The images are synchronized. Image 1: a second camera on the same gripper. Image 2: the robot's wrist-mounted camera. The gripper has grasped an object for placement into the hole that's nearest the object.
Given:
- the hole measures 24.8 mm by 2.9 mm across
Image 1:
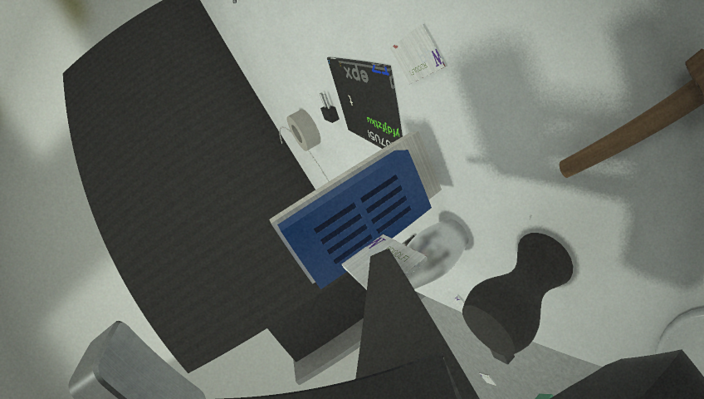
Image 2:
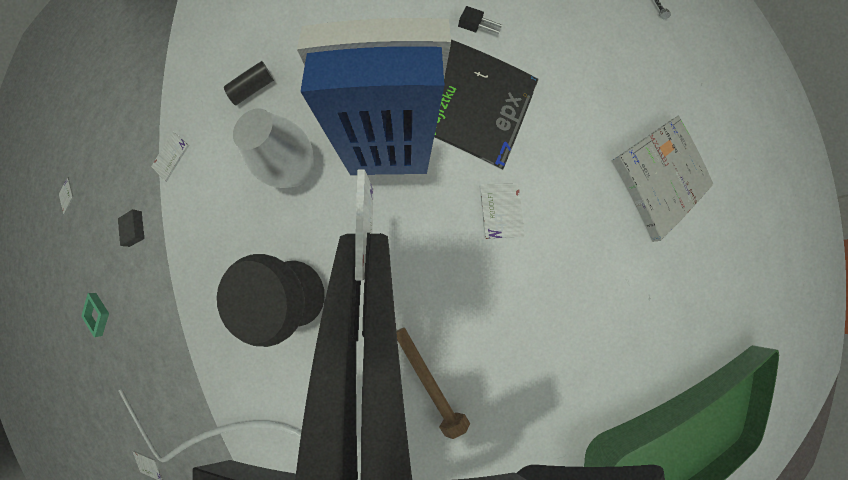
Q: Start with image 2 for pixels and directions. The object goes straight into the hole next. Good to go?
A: Yes. It's lined up and straight, so guide it straight in.
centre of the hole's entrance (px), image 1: (347, 239)
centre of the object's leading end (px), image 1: (363, 250)
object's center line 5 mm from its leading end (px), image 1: (368, 254)
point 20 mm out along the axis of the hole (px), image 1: (364, 251)
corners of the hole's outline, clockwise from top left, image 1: (327, 250), (365, 223), (367, 228), (329, 254)
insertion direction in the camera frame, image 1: [-0.36, -0.15, 0.92]
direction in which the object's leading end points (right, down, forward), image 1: [-0.37, -0.15, 0.91]
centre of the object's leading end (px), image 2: (366, 180)
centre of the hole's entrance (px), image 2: (368, 128)
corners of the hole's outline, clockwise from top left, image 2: (358, 111), (368, 111), (375, 142), (368, 142)
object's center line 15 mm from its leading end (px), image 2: (365, 225)
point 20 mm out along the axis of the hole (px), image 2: (366, 183)
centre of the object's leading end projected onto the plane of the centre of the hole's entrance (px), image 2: (367, 128)
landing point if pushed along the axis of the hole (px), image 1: (347, 239)

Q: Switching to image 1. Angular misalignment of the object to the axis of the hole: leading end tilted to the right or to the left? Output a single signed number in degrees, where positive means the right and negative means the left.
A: -1

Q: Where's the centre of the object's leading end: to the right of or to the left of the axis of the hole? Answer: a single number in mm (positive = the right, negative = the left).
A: 0.0
